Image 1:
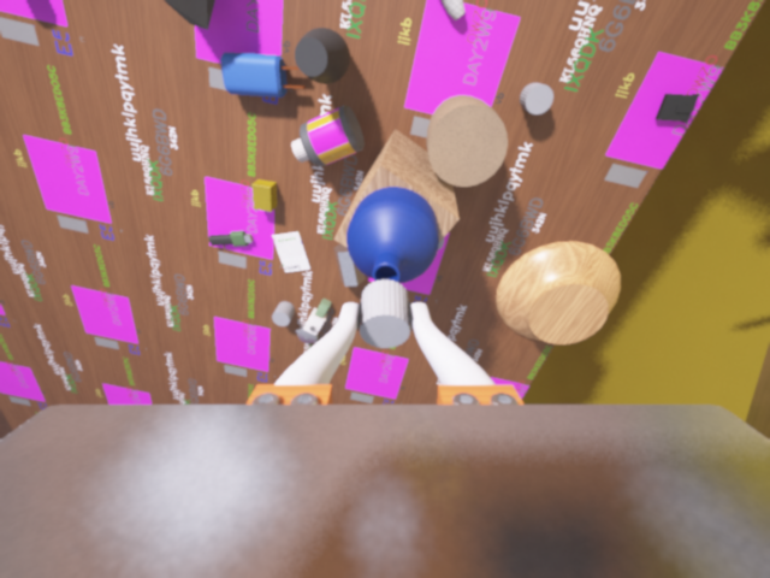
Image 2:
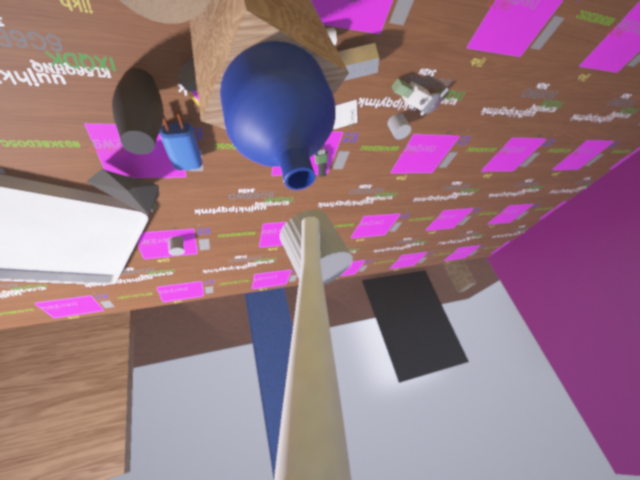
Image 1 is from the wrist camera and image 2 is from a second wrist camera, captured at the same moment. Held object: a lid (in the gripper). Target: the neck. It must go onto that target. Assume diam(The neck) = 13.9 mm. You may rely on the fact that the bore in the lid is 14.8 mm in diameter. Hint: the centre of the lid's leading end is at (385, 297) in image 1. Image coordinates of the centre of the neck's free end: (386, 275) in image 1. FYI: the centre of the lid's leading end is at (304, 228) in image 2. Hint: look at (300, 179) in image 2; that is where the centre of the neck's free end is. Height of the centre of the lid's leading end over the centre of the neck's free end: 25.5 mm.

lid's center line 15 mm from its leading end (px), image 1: (385, 322)
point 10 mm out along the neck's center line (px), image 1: (384, 286)
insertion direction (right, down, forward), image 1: [0.09, -0.54, 0.84]
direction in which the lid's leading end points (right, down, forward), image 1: [0.00, -0.67, 0.74]
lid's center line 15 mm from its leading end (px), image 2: (321, 259)
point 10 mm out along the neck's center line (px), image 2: (306, 197)
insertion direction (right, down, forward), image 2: [-0.26, -0.84, 0.48]
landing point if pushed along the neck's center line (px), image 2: (290, 178)
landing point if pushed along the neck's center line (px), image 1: (389, 268)
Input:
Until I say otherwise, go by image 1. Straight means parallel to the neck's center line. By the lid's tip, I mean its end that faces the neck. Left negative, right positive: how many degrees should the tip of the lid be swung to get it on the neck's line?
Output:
7°
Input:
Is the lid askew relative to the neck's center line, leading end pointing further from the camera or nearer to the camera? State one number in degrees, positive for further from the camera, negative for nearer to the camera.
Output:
-9
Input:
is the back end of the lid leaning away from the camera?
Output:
yes
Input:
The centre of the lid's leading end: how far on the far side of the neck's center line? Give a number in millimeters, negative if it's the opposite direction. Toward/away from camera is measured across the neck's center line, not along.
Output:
-4.6
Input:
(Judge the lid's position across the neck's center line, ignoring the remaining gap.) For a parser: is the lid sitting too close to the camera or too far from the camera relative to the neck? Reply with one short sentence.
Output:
It is too close to the camera.
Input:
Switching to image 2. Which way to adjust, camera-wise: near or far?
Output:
Far.
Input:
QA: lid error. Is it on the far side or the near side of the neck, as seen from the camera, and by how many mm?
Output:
Near side, 2.6 mm
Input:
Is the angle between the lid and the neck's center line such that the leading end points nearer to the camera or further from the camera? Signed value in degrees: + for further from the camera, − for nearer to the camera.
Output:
4
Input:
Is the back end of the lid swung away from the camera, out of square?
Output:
No
